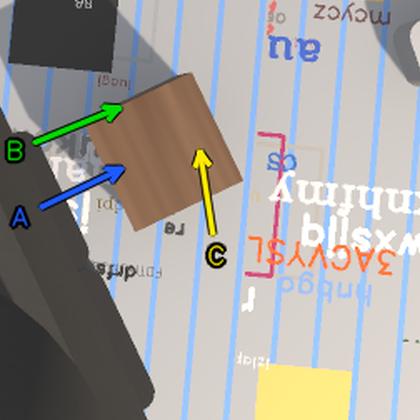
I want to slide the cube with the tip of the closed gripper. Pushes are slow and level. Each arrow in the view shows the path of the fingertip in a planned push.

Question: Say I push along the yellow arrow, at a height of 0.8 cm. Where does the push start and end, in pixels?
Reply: From (212, 233) to (200, 152)

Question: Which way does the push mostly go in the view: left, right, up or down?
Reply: up

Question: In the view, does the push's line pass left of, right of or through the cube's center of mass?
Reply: Right of it

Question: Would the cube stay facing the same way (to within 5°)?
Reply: No
